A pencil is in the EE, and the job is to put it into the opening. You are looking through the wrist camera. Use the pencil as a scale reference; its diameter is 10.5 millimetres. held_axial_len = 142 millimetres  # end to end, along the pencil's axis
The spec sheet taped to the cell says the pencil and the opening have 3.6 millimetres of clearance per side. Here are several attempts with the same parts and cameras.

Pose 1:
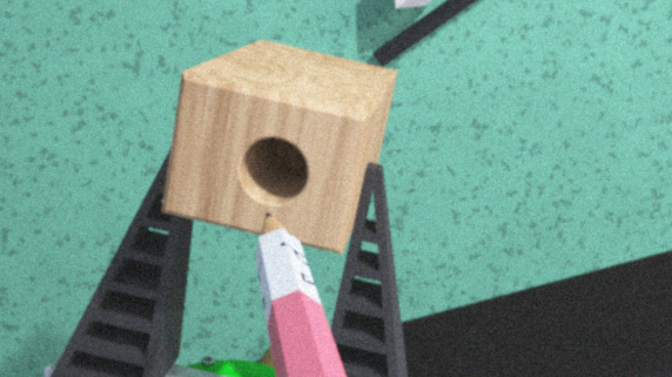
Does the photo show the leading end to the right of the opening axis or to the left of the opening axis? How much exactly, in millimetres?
1 mm left
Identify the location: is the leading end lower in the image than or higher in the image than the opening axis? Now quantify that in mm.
10 mm lower
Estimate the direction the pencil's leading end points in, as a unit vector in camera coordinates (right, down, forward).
[-0.25, -0.24, 0.94]

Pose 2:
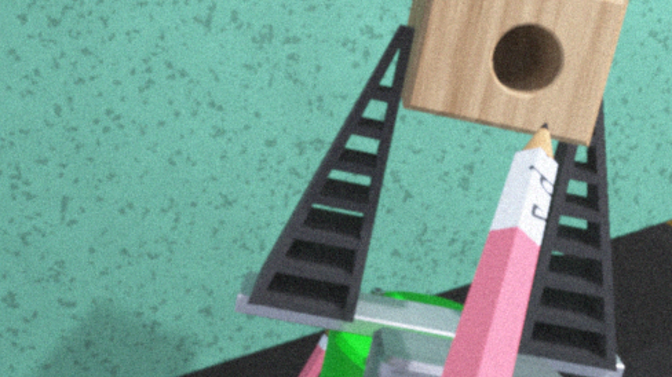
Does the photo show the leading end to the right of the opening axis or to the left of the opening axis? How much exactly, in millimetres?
3 mm right
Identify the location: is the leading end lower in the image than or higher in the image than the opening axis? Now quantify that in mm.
15 mm lower
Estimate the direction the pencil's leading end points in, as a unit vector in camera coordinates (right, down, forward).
[0.26, -0.41, 0.87]

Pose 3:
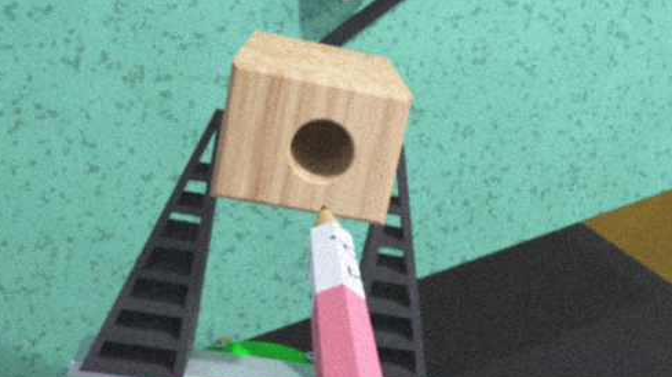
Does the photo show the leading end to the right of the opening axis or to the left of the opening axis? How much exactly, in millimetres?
0 mm
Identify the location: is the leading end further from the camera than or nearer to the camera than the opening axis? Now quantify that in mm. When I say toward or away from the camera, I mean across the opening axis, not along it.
10 mm further
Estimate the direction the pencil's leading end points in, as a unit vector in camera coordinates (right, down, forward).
[-0.15, -0.25, 0.96]

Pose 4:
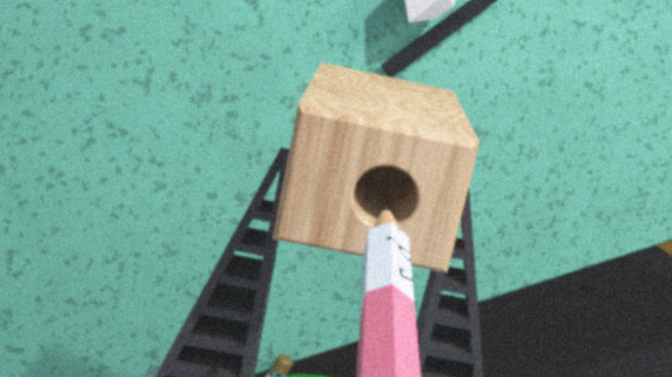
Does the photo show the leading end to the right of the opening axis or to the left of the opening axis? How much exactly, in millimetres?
0 mm
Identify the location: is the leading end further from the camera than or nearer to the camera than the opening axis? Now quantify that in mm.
0 mm
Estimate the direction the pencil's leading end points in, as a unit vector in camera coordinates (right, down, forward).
[-0.03, -0.25, 0.97]

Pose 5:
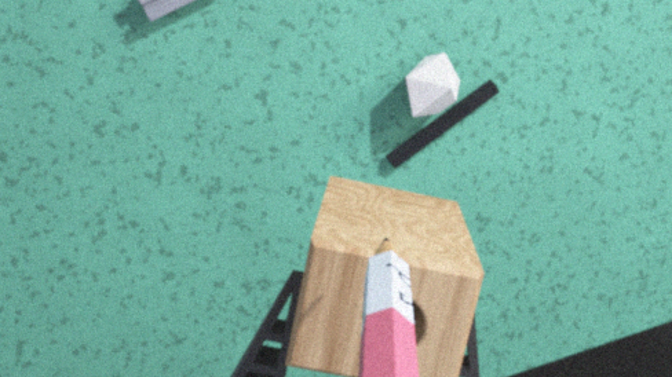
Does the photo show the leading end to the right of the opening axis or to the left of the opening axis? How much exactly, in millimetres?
2 mm left
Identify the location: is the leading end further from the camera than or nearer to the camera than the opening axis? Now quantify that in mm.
29 mm nearer
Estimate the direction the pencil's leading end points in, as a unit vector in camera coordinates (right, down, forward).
[-0.03, -0.19, 0.98]

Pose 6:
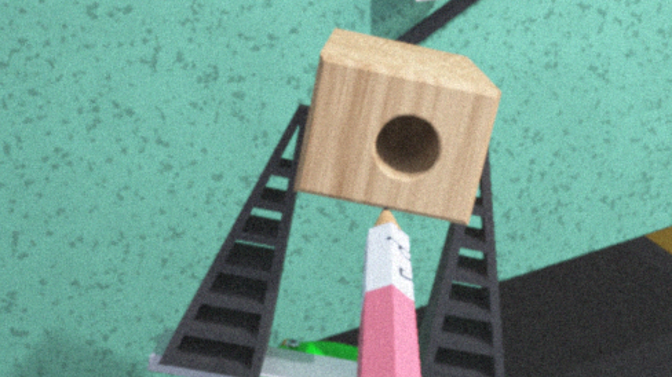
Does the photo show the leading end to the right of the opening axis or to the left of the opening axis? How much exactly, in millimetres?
7 mm left
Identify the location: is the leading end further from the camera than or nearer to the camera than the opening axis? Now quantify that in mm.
13 mm further
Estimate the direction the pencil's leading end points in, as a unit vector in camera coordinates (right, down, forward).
[-0.03, -0.25, 0.97]

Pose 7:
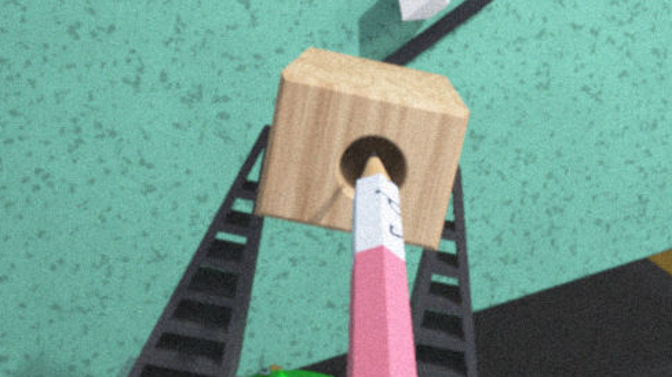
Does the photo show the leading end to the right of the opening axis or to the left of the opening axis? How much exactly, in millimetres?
0 mm
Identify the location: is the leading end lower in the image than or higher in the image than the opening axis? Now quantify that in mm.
5 mm higher
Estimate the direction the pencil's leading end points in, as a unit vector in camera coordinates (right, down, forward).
[-0.05, -0.36, 0.93]

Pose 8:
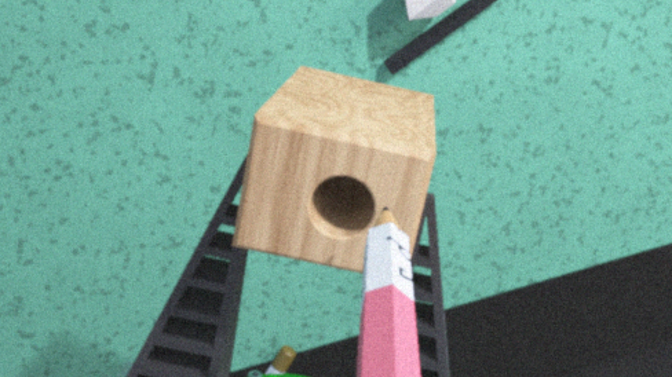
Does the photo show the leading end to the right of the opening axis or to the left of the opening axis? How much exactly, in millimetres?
11 mm right
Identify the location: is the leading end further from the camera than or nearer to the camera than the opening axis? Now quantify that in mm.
6 mm nearer
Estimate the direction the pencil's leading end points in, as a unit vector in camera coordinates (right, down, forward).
[-0.03, -0.25, 0.97]
